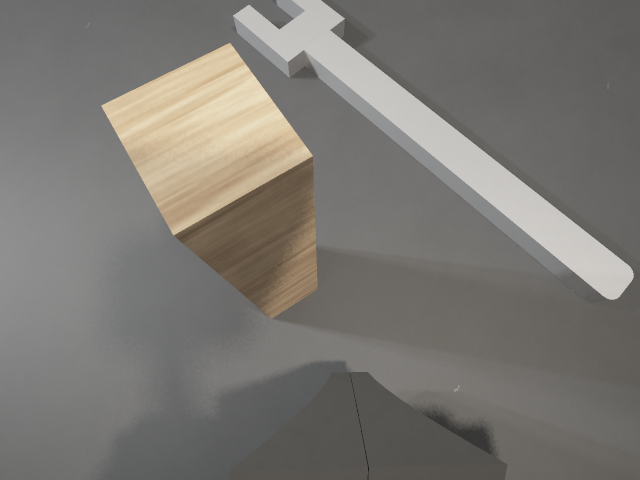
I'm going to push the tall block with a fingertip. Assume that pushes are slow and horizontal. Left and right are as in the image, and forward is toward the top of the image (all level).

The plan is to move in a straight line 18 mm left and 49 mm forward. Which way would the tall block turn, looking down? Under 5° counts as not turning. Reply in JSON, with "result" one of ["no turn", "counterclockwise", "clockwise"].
{"result": "counterclockwise"}

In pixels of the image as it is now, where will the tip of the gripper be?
(299, 257)

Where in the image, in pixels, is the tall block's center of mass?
(259, 239)
